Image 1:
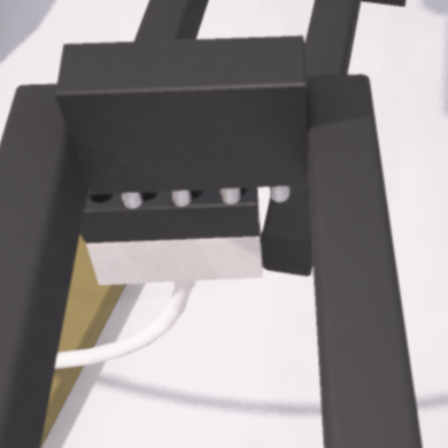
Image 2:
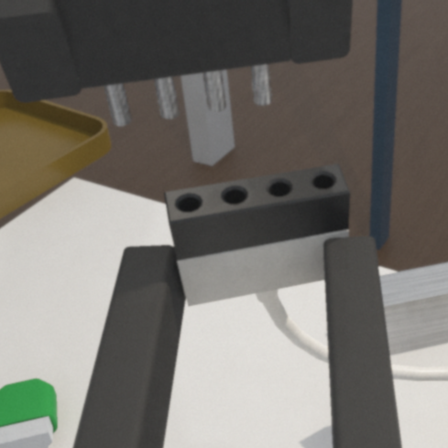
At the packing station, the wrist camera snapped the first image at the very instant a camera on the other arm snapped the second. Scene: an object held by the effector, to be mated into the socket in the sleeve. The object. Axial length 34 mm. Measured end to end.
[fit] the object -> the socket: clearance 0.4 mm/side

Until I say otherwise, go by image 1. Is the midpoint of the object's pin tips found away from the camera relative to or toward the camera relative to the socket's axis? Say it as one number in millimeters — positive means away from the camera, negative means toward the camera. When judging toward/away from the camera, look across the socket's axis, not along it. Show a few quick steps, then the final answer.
Image 1: leading end at (206, 196), socket at (168, 189)
Image 2: leading end at (193, 110), socket at (257, 191)
Let g be the gap along the axis, d the offset away from image 1's camera, and s the offset to the right in image 1
s ≈ 6.2 mm
In image 1 it looks -2.3 mm out along the axis: 0.64 g + 0.77 d - 0.02 s = -2.3
In image 2 it looks 14.5 mm out along the axis: 0.72 g - 0.66 d - 0.2 s = 14.5
Solving: g = 10.9 mm, d = -11.9 mm
=> -11.9
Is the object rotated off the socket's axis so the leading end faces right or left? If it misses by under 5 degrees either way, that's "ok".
ok
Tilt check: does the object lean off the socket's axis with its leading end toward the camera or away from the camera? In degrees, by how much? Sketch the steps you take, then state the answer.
Leading end at (206, 196)
30 mm back along its center line: (186, 82)
If it were straight, that would be at (188, 63)
The difference has a component of 16.9 px toward the camera
At about 4.92 px/mm, that's 16.9 / 4.92 = 3.4 mm
Its back end leans asin(3.4 / 30) = 7° that way, so its leading end points away from the camera
=> away, 7 degrees
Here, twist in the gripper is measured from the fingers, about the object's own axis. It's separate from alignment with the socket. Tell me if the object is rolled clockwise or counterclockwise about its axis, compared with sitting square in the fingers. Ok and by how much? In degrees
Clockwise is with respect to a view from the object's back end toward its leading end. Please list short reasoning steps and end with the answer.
Across its leading end, its midline runs from (124, 200) to (288, 193)
Square in the fingers, that would run from (124, 200) to (288, 193)
So it's rolled about 0°
=> 0 degrees
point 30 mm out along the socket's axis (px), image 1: (146, 69)
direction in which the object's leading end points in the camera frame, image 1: [-0.01, 0.61, 0.79]
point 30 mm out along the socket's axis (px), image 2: (242, 40)
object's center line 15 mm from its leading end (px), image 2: (180, 26)
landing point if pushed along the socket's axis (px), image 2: (202, 158)
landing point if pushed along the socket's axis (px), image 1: (212, 236)
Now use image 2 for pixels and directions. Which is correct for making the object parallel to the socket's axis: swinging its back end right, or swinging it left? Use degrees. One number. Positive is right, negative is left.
0
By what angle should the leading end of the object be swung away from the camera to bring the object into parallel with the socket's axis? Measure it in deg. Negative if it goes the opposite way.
7
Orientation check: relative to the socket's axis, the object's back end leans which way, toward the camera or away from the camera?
away
